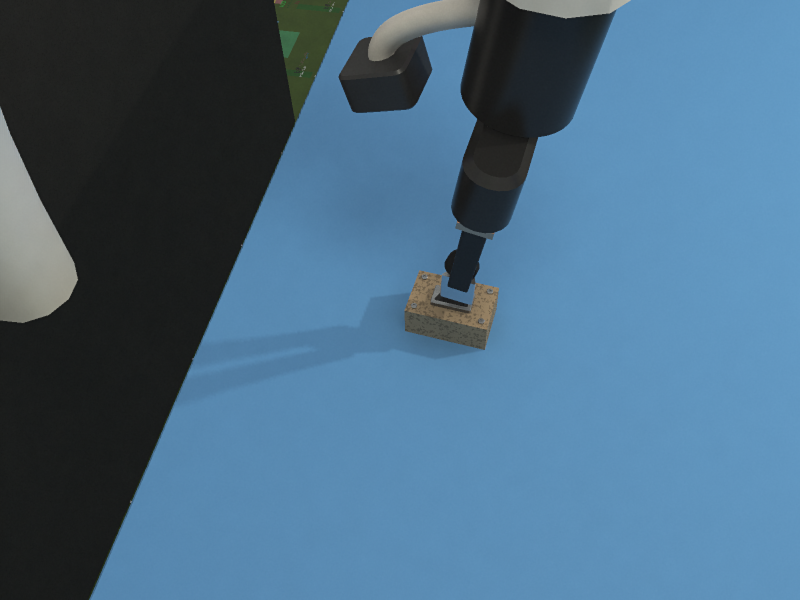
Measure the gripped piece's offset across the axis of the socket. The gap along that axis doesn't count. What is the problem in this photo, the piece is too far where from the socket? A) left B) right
B
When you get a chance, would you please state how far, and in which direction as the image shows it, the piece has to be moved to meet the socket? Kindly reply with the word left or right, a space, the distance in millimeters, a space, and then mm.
left 3.7 mm
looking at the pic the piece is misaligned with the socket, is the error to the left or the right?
to the right
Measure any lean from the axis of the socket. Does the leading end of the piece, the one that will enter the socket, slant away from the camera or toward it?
toward
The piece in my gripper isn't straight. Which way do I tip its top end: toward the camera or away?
Toward the camera.
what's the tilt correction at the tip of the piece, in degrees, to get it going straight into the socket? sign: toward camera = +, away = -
-14°
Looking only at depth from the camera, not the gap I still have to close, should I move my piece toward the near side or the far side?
Toward the far side.
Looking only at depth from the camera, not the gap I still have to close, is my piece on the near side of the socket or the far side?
It's on the near side.
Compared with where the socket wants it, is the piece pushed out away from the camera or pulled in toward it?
Pulled in
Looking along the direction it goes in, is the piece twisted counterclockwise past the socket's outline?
No.
